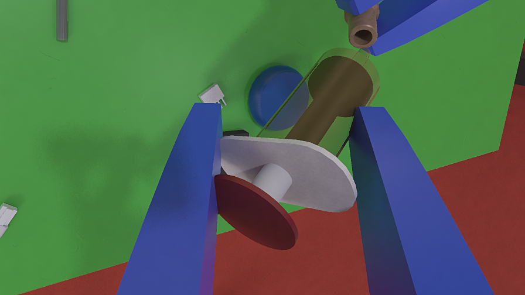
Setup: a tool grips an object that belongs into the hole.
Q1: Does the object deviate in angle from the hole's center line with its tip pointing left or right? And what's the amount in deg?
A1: right, 24°
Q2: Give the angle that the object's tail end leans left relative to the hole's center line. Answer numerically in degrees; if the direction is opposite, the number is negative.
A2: 24
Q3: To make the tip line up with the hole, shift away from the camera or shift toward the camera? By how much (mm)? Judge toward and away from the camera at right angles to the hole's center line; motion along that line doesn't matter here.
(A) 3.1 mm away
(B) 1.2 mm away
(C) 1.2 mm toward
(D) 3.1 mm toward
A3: C
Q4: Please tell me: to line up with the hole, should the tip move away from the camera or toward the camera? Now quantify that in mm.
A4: toward, 1.2 mm
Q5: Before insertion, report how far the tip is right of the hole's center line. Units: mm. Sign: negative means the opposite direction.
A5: 0.4
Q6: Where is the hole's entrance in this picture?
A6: [363, 37]
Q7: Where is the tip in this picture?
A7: [365, 52]
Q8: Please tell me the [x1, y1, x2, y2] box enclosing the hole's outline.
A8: [353, 29, 372, 45]
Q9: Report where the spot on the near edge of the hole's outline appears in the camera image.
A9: [362, 29]
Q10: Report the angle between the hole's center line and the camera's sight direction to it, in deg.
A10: 35°
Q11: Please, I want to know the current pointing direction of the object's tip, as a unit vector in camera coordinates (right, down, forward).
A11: [0.52, -0.67, 0.52]
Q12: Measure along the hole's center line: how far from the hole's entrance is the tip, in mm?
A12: 7.3 mm
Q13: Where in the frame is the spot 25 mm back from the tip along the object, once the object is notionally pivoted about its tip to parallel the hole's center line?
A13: [368, 99]
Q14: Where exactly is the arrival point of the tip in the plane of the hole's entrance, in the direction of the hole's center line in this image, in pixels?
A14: [364, 40]
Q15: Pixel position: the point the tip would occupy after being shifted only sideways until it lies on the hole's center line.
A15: [363, 49]
